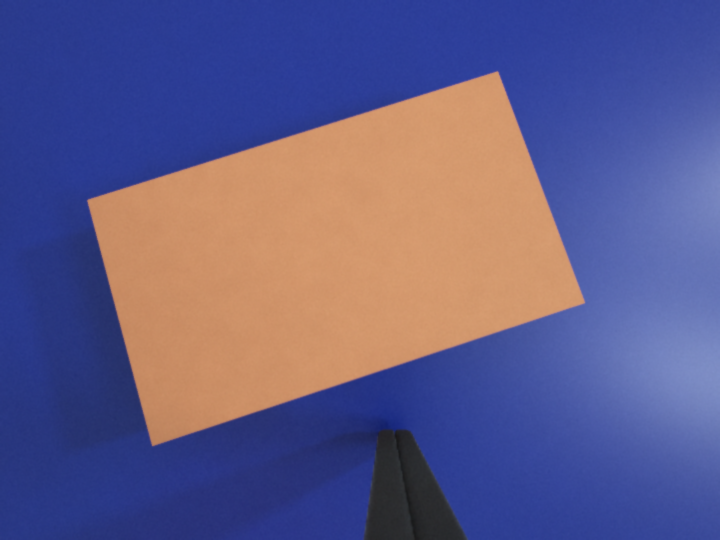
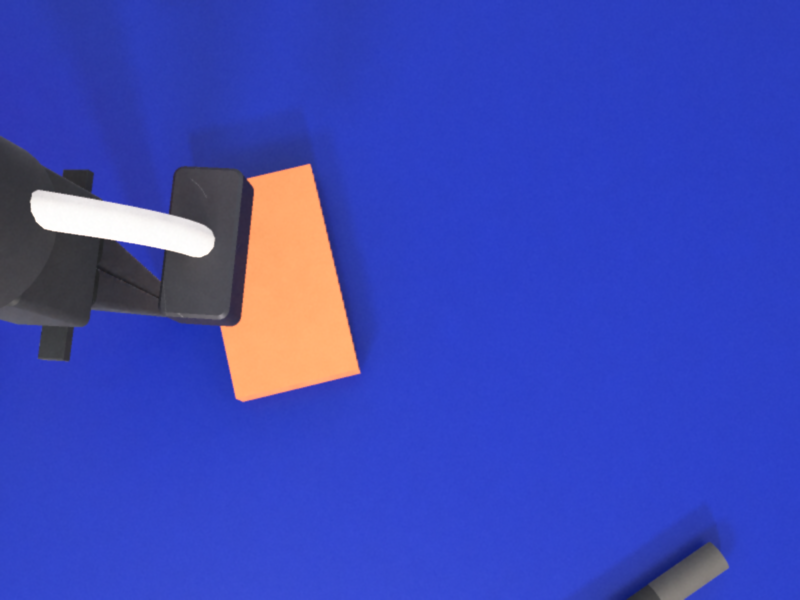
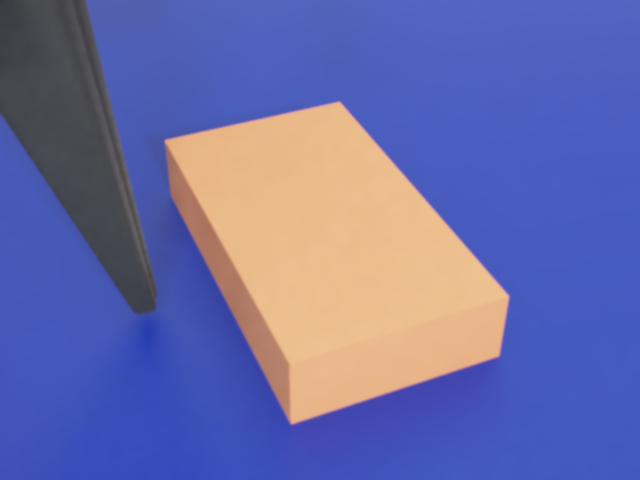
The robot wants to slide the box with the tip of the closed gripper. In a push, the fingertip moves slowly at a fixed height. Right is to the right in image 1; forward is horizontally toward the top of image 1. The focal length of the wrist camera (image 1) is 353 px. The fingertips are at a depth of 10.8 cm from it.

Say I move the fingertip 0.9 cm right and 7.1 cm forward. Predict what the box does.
It slides, and turns counterclockwise by about 35° (seen from above).

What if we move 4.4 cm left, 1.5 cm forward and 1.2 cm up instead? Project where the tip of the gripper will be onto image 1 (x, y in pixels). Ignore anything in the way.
(235, 397)

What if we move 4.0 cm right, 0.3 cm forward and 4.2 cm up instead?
(631, 509)

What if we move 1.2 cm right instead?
(434, 438)

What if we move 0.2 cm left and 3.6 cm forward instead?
(388, 319)
